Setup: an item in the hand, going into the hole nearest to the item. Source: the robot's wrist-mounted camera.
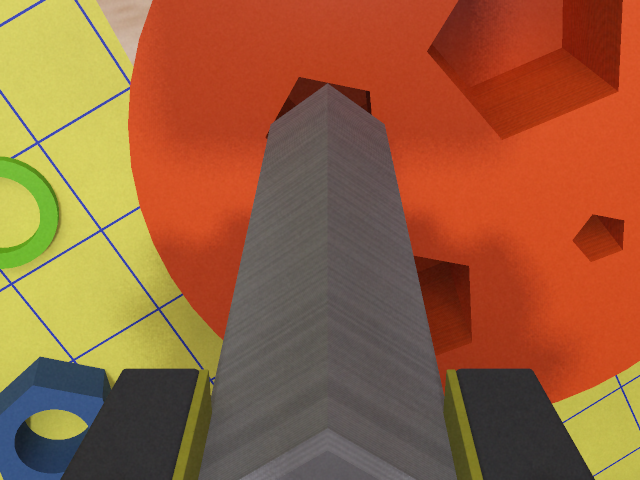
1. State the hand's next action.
Roll the item 24° counterclockwise, as seen from its back end. Move the item 0.8 mm left and 2.0 mm towards the camera. Then push it straight in.
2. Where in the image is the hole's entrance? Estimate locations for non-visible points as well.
(324, 130)
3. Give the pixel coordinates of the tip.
(327, 140)
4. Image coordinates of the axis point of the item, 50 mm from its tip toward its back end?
(327, 226)
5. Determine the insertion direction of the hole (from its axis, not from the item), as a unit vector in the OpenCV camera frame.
[0.00, -0.43, 0.90]
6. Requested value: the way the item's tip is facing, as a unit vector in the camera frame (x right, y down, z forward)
[0.00, -0.43, 0.90]
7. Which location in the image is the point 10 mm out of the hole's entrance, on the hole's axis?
(324, 144)
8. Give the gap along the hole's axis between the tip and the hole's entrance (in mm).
1.1 mm
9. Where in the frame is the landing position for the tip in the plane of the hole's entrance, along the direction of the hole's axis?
(327, 139)
